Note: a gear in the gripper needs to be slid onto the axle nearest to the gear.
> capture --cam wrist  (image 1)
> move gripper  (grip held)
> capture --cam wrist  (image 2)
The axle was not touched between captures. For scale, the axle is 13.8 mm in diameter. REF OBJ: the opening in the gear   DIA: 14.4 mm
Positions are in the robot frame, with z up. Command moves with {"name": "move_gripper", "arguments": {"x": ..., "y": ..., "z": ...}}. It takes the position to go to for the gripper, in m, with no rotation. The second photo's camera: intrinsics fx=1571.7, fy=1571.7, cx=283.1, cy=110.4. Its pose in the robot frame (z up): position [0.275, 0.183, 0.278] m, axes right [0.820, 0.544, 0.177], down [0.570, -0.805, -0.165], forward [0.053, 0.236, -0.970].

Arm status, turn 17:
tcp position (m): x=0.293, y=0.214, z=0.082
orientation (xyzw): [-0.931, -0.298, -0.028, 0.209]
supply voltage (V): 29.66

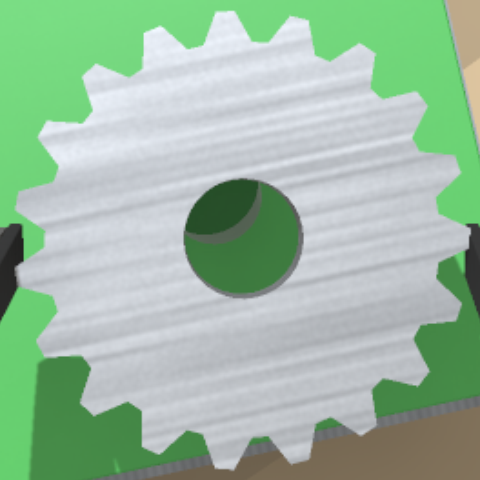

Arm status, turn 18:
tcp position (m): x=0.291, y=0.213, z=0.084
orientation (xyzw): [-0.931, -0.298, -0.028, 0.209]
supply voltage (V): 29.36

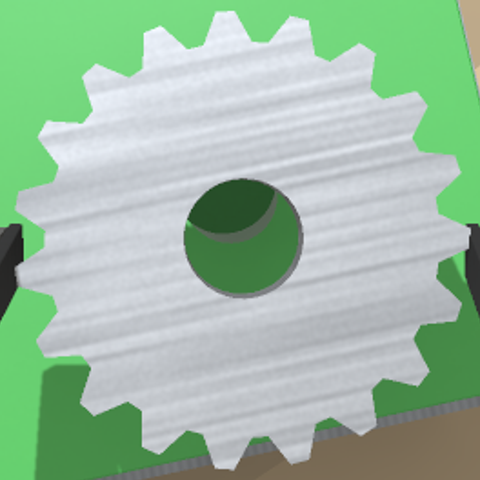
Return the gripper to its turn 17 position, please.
{"name": "move_gripper", "arguments": {"x": 0.293, "y": 0.214, "z": 0.082}}
